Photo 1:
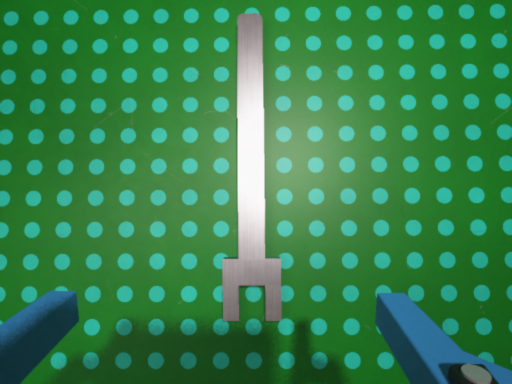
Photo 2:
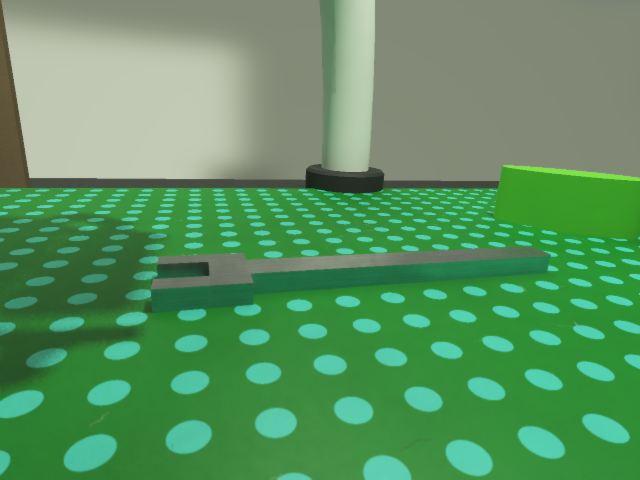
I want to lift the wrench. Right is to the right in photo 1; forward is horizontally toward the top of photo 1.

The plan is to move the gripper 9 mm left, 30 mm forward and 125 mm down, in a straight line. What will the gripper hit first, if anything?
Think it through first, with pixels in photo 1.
Path of the gripper's tip: (225, 307) to (232, 210)
Height above the table: 137 mm to 12 mm
Nothing is in the way.
Answer: Nothing
